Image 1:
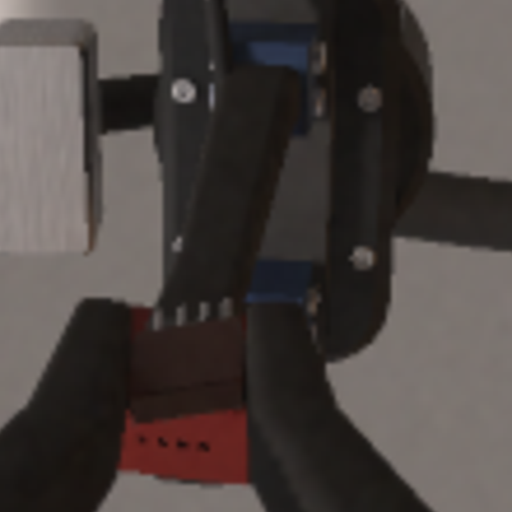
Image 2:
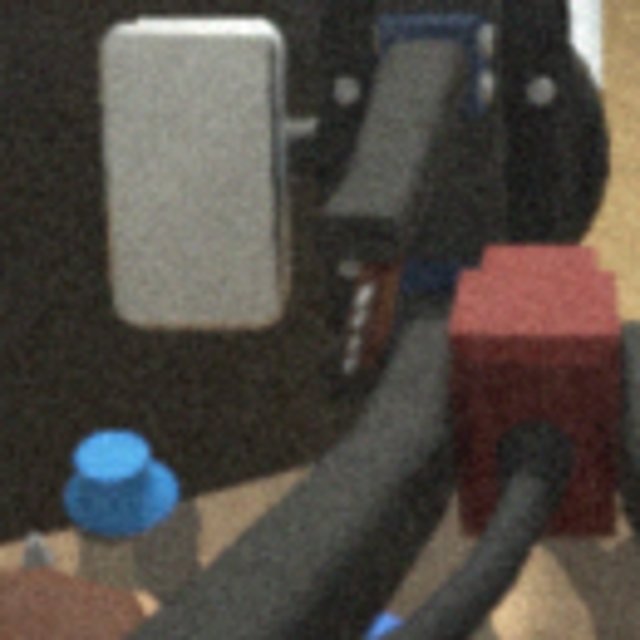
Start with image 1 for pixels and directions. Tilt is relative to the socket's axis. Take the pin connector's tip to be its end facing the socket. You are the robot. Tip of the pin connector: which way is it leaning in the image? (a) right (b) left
b

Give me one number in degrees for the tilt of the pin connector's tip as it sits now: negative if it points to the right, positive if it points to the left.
+9°

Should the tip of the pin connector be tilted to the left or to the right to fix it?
The tip should be tilted to the right.

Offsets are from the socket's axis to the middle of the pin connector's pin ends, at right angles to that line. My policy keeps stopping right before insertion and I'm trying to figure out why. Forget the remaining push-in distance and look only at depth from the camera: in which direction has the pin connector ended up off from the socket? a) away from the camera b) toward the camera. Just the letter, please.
b

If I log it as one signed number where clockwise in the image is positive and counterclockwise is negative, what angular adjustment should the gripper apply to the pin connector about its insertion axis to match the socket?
12°

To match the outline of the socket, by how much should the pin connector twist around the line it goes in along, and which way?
Clockwise, 12°.

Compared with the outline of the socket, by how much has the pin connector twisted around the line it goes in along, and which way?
Anticlockwise, 12°.

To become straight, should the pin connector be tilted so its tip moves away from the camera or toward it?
It should be tilted so its tip moves toward the camera.

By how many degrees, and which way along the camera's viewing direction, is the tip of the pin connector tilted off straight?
3° away from the camera

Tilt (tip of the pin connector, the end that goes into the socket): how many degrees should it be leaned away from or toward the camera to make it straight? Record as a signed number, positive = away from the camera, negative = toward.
-3°

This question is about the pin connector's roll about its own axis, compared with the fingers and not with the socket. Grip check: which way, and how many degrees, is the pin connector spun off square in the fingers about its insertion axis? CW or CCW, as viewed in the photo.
CCW 12°

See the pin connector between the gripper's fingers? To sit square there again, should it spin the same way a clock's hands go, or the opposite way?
It should spin the same way as a clock's hands, by 12°.

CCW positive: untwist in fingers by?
-12°
